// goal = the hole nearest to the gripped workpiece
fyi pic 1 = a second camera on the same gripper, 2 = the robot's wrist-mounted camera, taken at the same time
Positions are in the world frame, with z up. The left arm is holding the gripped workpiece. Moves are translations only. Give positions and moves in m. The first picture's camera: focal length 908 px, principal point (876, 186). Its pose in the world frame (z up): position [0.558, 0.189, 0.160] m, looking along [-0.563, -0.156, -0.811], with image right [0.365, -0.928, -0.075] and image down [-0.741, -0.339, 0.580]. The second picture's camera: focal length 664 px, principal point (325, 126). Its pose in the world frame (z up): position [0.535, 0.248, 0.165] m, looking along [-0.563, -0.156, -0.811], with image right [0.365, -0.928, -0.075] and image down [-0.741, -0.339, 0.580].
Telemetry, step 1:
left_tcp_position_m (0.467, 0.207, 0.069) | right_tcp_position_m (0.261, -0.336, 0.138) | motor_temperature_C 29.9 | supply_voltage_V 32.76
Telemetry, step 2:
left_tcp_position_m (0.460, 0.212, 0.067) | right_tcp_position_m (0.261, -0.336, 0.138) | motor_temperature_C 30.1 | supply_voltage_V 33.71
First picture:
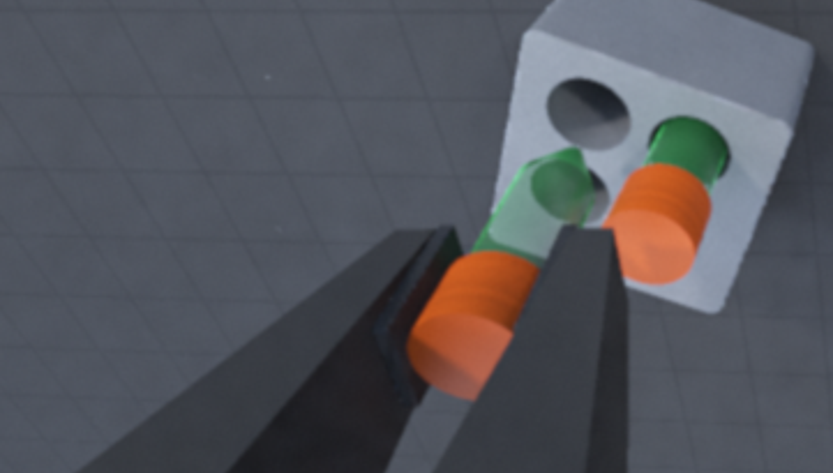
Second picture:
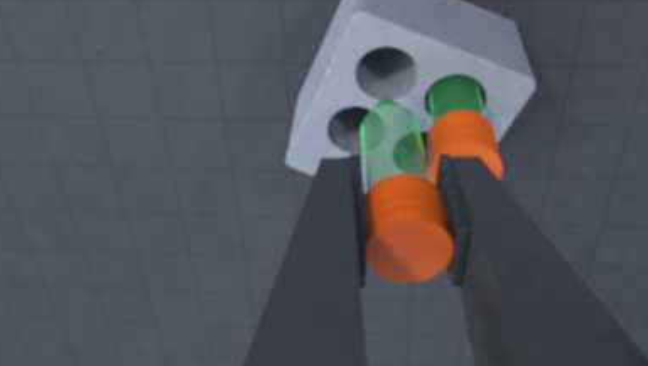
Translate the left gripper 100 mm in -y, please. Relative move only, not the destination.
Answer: (0.000, -0.100, 0.000)
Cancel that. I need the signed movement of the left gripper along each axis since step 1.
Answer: (-0.007, 0.005, -0.002)
